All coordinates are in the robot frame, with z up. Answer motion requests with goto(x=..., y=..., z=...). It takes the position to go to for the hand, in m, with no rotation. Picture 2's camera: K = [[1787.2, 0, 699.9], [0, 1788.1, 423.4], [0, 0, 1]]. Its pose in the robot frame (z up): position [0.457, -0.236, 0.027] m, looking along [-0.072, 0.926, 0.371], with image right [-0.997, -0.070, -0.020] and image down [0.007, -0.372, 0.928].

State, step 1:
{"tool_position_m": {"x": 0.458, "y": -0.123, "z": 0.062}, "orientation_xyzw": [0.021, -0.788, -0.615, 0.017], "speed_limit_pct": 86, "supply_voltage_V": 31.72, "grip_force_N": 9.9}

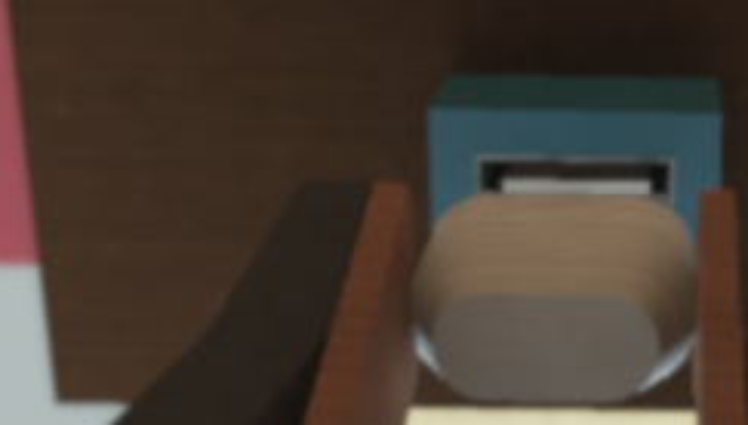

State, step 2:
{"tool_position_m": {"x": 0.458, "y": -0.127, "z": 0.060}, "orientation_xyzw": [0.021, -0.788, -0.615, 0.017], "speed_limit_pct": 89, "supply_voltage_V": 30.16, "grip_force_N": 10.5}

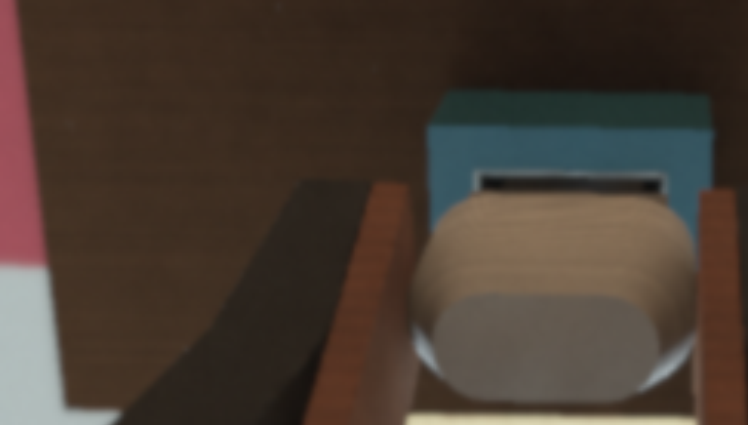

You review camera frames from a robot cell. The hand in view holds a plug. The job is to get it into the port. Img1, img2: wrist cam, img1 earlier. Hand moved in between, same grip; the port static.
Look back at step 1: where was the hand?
{"x": 0.458, "y": -0.123, "z": 0.062}
